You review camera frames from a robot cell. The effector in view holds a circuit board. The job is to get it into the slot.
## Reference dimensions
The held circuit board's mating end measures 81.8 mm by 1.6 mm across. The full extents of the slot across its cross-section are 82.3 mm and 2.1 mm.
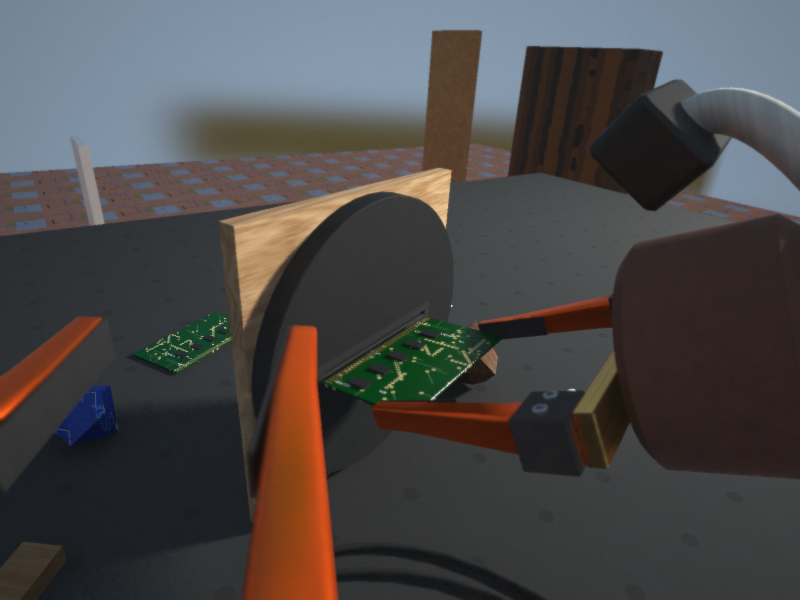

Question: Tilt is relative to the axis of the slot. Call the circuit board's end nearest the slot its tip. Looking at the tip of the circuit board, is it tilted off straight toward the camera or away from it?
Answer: Away

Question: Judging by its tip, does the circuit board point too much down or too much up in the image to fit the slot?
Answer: down

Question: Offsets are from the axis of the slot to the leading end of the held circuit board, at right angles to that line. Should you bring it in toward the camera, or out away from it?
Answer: Out away from it

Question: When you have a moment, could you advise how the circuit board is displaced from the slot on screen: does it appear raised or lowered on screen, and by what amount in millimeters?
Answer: Lowered, 3.4 mm

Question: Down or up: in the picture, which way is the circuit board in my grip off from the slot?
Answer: down

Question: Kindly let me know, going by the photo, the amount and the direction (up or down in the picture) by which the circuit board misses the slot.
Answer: Down, 3.4 mm
